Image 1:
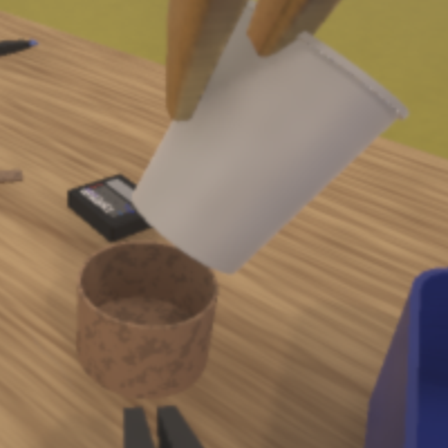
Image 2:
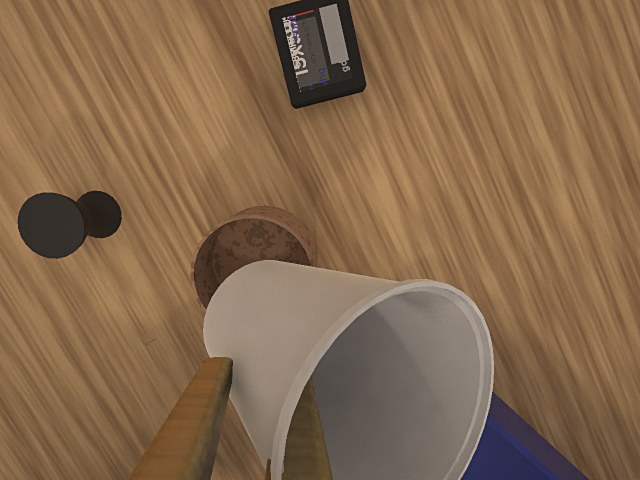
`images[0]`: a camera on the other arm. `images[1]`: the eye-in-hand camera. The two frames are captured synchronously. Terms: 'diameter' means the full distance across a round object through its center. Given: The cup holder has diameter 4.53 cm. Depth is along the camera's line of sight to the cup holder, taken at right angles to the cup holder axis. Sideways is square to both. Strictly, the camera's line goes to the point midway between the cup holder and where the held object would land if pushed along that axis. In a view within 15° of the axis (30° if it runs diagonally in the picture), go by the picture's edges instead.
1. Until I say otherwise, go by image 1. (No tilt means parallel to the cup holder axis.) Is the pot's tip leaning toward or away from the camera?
It's leaning toward the camera.
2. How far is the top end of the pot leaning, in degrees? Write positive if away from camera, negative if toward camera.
+18°
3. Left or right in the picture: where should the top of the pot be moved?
Left
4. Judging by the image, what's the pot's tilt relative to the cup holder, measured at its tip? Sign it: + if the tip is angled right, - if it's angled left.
-30°
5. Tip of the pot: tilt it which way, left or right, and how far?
30° to the right
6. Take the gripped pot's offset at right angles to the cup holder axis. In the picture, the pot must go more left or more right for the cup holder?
More left
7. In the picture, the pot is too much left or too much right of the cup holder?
Too much right
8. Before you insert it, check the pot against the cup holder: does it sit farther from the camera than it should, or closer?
Closer
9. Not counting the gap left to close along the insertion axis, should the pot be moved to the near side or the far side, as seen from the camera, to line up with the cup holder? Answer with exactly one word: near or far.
far
